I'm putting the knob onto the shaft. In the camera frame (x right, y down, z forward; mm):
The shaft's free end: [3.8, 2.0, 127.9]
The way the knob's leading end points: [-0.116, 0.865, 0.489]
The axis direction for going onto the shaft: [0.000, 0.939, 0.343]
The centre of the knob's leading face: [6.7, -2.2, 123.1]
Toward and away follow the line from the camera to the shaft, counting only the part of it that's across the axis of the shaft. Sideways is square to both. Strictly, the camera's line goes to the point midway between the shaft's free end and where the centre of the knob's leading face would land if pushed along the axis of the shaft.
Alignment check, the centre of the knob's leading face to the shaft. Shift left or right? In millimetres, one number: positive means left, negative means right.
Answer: +3.0
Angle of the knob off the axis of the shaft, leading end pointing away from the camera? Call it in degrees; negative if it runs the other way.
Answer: +9
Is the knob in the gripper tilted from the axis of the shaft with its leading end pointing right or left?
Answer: left
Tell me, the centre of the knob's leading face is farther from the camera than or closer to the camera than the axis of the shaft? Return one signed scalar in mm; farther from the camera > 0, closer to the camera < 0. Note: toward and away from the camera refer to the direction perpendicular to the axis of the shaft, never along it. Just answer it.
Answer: -2.9
